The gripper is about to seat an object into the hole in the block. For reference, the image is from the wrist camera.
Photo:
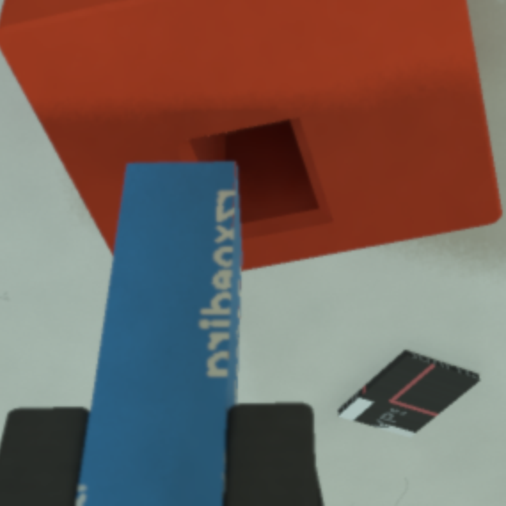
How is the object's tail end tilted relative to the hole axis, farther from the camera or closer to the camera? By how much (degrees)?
1° farther

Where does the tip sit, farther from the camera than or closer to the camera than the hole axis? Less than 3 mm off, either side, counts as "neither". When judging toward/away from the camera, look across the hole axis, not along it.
Closer

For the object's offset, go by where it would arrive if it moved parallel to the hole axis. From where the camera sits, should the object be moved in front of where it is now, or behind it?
behind

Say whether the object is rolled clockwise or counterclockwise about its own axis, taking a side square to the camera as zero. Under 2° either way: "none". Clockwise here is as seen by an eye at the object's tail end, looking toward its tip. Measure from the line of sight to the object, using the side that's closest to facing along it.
Counterclockwise

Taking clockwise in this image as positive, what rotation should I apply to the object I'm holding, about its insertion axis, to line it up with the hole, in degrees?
-13°

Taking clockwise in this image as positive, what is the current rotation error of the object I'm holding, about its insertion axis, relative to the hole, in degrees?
+13°

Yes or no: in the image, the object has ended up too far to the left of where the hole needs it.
Yes

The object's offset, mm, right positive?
-11.3 mm

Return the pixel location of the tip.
[187, 208]

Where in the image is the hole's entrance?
[256, 183]

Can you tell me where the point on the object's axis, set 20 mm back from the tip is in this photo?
[177, 319]

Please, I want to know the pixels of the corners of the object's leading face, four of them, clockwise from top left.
[131, 162], [232, 161], [238, 250], [145, 251]

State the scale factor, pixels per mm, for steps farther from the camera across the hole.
3.9

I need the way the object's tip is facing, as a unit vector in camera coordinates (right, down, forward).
[0.00, -0.63, 0.78]

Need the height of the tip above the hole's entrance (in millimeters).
13.9

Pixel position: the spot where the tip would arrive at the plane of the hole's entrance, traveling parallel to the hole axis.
[189, 143]

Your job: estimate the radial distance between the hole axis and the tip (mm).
15.3
